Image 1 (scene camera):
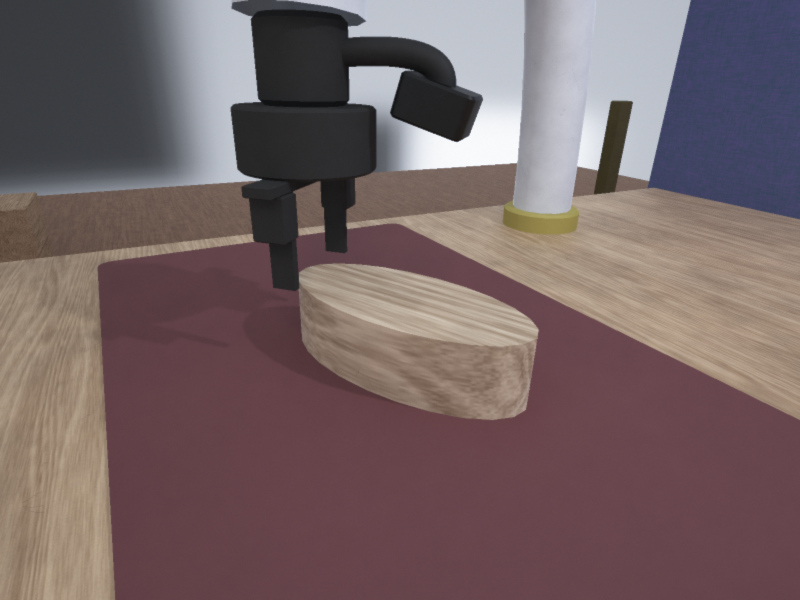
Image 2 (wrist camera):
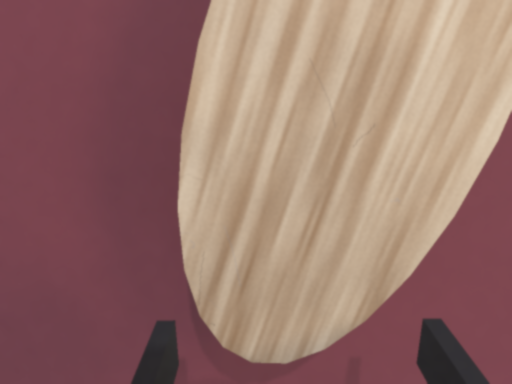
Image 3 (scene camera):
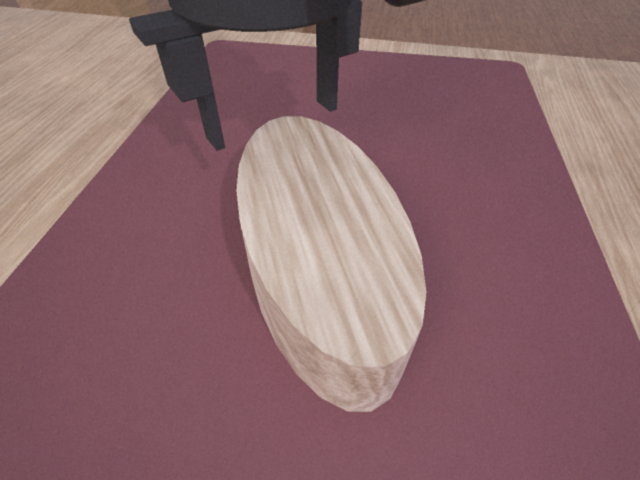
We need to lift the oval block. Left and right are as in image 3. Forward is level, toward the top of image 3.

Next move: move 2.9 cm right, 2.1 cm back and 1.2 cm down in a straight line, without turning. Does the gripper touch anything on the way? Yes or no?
Yes
